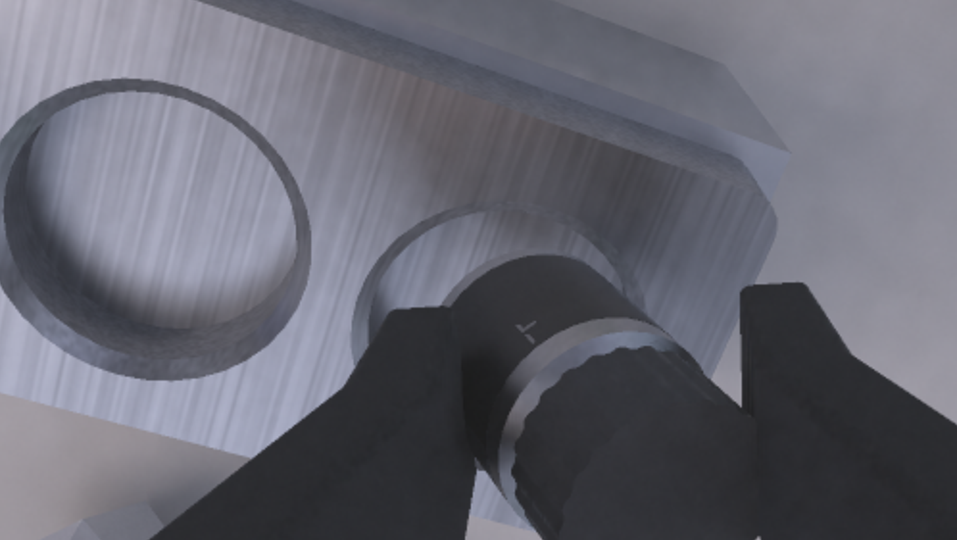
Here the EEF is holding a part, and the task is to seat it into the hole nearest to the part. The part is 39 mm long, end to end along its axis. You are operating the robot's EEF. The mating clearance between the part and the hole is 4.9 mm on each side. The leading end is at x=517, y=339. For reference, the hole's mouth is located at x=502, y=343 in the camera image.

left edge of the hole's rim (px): x=368, y=355
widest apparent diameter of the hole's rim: 267 px
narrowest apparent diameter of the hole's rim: 241 px
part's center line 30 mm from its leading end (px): x=628, y=461
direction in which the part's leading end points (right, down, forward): [-0.42, -0.46, 0.79]
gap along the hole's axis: 12 mm
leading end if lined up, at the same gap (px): x=505, y=386
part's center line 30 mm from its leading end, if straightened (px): x=532, y=469
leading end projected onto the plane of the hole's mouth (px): x=513, y=298
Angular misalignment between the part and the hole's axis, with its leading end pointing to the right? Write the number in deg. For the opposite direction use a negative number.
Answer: -19
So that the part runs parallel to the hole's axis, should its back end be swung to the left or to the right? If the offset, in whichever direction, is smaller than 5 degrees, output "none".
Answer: left
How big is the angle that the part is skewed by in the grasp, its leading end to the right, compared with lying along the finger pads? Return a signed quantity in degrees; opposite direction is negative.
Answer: -24
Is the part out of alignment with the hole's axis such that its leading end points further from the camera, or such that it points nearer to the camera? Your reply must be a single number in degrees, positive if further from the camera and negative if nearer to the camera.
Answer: -2
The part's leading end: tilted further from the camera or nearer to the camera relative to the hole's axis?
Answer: nearer
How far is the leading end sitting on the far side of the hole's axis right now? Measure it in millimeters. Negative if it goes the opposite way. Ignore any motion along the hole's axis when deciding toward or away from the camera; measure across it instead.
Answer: -6
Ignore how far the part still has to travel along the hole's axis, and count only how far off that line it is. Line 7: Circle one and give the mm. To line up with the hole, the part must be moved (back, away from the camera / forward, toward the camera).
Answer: Back, away from the camera, 6 mm
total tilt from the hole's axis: 19 degrees
